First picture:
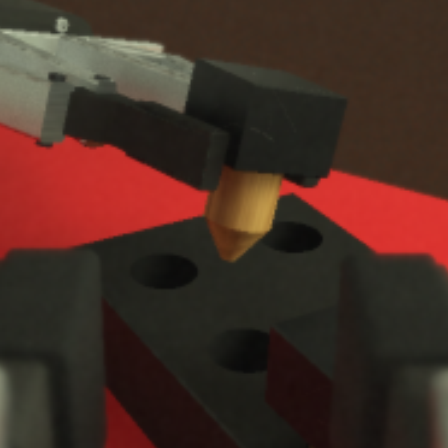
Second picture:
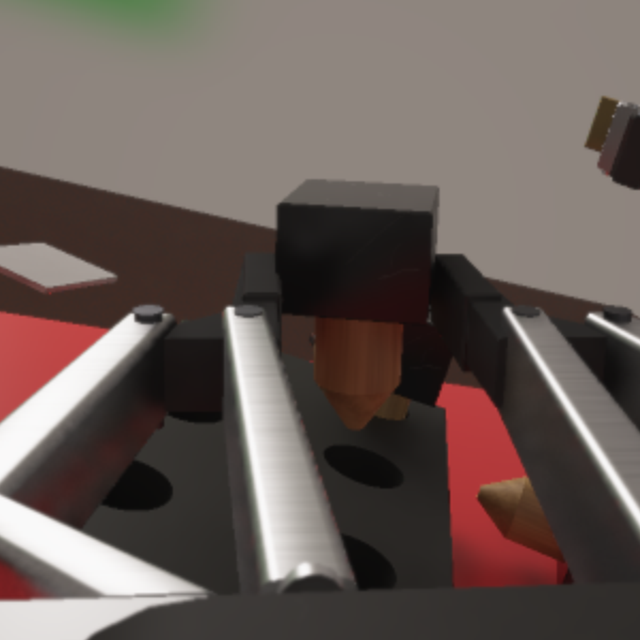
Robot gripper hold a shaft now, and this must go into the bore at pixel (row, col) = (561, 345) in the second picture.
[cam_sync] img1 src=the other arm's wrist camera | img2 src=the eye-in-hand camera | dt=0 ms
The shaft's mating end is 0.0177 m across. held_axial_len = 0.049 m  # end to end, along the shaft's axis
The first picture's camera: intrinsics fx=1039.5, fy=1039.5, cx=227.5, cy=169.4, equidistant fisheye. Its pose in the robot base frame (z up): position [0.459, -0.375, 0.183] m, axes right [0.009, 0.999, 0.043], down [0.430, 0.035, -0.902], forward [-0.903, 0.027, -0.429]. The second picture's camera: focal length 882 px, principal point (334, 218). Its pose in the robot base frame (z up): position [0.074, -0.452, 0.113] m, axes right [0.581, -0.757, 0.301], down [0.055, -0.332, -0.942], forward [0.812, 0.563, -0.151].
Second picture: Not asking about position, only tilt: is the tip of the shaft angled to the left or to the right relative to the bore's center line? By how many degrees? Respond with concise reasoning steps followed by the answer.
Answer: Tip at (354, 425)
30 mm back along its center line: (360, 285)
If it were straight, that would be at (400, 290)
The difference has a component of 39.0 px to the left
At about 5.01 px/mm, that's 39.0 / 5.01 = 7.8 mm
Its back end leans asin(7.8 / 30) = 15° that way, so its tip points to the right
Answer: right, 15°
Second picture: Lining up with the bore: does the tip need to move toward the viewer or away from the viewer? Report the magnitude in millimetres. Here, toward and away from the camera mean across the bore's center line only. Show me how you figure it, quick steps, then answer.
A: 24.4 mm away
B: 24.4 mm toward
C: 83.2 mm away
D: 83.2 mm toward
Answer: The second picture: tip at (354, 425), bore at (345, 561)
The first picture: tip at (227, 258), bore at (163, 271)
Let g be the gap along the axis, d the offset away from the second picture's camera, and s the offset to the right in the second picture
s ≈ -6.6 mm
In the second picture it looks 25.2 mm out along the axis: 0.88 g + 0.48 d + 0.01 s = 25.2
In the first picture it looks 3.5 mm out along the axis: 0.86 g - 0.46 d - 0.23 s = 3.5
Solving: g = 15.4 mm, d = 24.4 mm
Answer: B
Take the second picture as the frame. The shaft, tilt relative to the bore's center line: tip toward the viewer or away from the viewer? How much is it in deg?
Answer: away, 6°
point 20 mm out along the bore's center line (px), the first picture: (164, 208)
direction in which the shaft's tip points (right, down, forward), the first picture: [-0.22, 0.95, 0.22]
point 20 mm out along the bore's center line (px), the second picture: (379, 462)
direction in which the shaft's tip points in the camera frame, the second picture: [-0.03, 0.98, 0.21]
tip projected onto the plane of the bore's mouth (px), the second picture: (332, 493)
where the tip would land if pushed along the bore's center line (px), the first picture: (225, 308)
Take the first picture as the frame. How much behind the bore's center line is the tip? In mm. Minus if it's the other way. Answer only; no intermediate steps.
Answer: -18.4
